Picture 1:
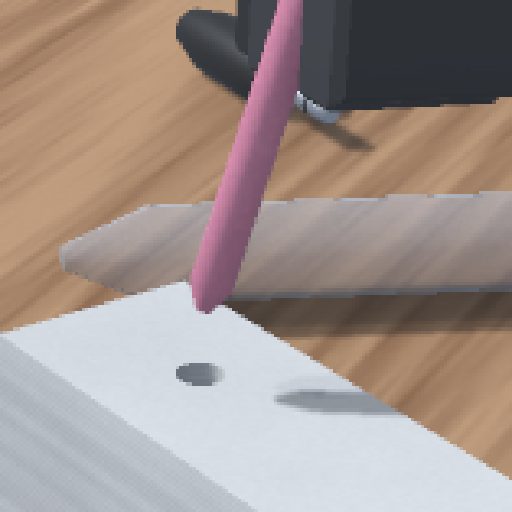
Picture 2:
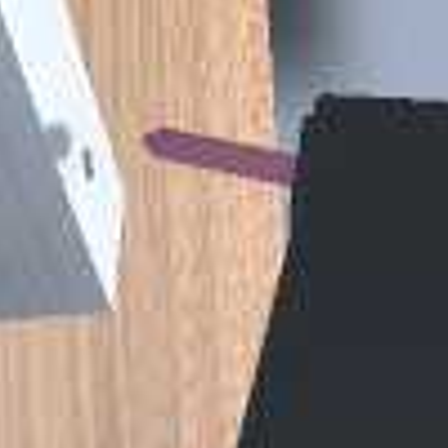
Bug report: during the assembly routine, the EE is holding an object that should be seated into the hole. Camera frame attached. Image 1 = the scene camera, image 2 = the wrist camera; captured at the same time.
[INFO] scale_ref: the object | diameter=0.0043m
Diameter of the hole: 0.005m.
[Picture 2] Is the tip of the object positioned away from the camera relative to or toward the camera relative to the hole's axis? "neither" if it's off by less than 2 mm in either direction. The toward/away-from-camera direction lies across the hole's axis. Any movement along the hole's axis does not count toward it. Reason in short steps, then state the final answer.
Picture 2: tip at (145, 139), hole at (88, 164)
Picture 1: tip at (202, 311), hole at (200, 374)
Let g be the gap along the axis, d the offset away from picture 2's camera, and s the offset downward in picture 2
s ≈ -2.6 mm
In picture 2 it looks 8.0 mm out along the axis: 0.97 g + 0.24 d = 8.0
In picture 1 it looks 0.0 mm across the axis (right is positive): -0.99 d + 0.11 s = 0.0
Solving: g = 8.3 mm, d = -0.3 mm
Final answer: neither

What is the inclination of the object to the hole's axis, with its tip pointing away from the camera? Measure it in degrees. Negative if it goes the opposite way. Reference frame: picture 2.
14

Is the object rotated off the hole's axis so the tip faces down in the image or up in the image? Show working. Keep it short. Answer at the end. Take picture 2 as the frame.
Tip at (145, 139)
20 mm back along its center line: (283, 168)
If it were straight, that would be at (292, 124)
The difference has a component of 42.9 px down in the image
At about 7.56 px/mm, that's 42.9 / 7.56 = 5.7 mm
Its back end leans asin(5.7 / 20) = 17° that way, so its tip points up in the image
Final answer: Up
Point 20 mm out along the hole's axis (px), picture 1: (206, 190)
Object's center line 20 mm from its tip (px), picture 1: (265, 117)
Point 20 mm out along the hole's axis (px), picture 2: (232, 149)
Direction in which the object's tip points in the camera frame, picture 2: [-0.95, -0.21, 0.23]
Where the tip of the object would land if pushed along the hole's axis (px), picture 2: (85, 145)
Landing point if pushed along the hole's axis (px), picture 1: (200, 386)

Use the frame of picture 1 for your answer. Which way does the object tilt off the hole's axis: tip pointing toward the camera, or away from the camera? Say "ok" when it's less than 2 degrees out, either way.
Toward

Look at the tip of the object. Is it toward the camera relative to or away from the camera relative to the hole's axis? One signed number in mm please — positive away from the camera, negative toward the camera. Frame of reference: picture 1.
-2.6

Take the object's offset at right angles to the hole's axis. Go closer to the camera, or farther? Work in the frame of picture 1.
Farther.

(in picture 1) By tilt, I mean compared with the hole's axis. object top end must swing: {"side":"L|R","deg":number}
{"side":"L","deg":16}

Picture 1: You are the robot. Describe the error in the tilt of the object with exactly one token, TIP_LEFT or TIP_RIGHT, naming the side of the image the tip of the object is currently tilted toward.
TIP_LEFT
